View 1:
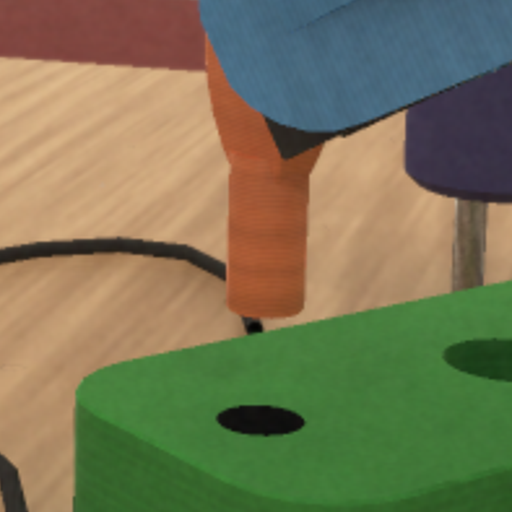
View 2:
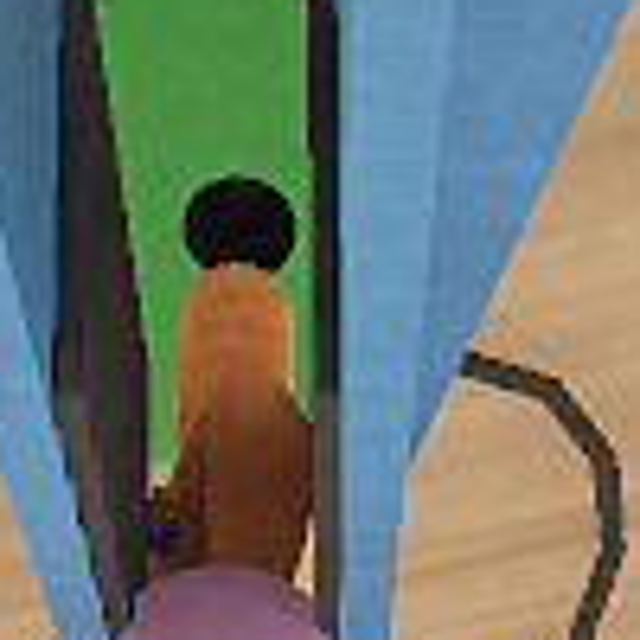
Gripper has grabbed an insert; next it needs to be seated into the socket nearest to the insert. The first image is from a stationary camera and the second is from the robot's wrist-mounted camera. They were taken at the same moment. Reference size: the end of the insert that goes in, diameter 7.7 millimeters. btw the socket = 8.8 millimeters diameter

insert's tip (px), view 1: (264, 307)
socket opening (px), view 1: (260, 420)
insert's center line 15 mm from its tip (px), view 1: (270, 158)
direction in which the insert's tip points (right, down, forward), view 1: [-0.02, 0.98, 0.21]
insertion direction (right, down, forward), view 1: [-0.02, 0.98, 0.22]
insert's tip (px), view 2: (237, 309)
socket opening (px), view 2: (239, 229)
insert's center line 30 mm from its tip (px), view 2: (228, 557)
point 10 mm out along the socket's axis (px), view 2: (237, 298)
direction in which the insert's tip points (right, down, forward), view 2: [-0.02, -0.70, 0.71]
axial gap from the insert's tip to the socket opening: 11.6 mm
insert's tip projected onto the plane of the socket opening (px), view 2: (239, 229)
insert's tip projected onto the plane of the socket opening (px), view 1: (260, 420)
